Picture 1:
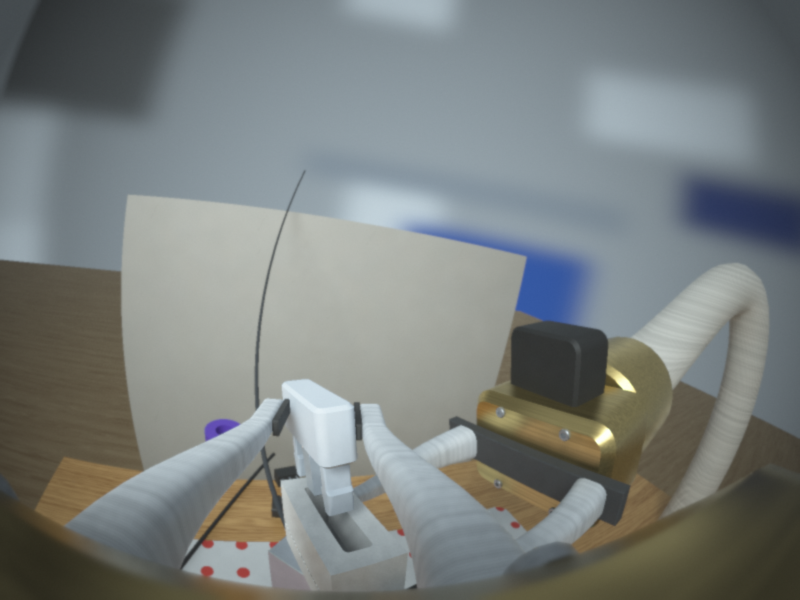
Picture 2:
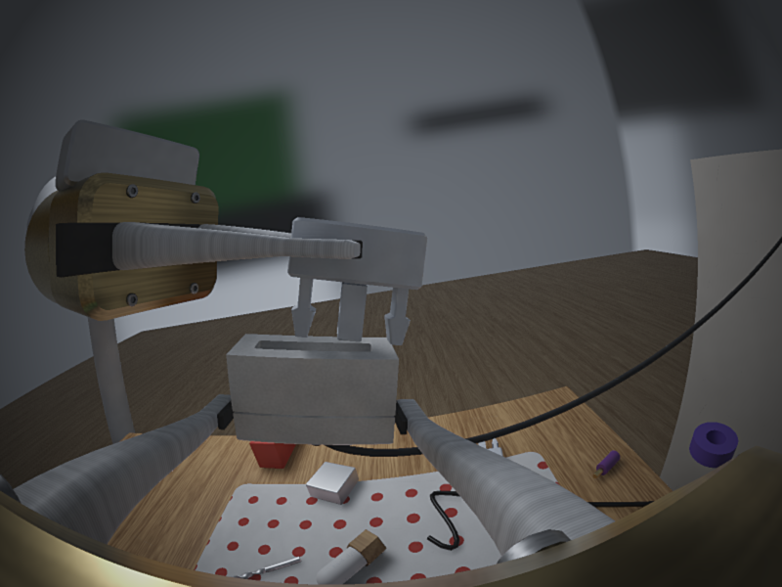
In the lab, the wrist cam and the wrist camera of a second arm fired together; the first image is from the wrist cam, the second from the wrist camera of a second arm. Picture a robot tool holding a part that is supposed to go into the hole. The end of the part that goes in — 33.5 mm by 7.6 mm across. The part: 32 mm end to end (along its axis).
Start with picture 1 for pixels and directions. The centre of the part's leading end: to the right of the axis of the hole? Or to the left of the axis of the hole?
Left
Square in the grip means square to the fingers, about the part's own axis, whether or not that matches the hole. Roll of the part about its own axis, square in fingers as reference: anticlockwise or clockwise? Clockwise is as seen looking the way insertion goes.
Anticlockwise
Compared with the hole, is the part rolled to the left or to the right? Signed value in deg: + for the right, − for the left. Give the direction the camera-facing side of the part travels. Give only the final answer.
1
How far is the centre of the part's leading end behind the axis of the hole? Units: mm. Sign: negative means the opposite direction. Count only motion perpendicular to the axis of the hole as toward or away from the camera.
9.6
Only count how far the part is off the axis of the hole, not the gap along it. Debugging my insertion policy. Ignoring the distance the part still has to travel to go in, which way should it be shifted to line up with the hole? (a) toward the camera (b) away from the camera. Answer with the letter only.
a
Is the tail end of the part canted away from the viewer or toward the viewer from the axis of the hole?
Away
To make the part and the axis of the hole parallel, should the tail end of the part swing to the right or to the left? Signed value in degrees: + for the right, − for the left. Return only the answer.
5
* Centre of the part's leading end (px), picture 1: (322, 489)
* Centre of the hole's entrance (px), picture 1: (334, 514)
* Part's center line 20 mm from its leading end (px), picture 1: (315, 431)
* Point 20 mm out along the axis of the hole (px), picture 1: (333, 455)
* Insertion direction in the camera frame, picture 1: [-0.05, 1.00, 0.01]
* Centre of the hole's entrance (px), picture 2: (313, 346)
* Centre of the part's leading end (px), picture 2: (348, 338)
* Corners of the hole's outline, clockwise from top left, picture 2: (259, 340), (370, 343), (373, 351), (253, 348)
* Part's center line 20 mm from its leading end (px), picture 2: (355, 268)
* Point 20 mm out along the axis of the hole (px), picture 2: (314, 277)
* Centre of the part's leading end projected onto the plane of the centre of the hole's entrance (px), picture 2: (348, 347)
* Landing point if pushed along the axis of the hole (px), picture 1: (322, 496)
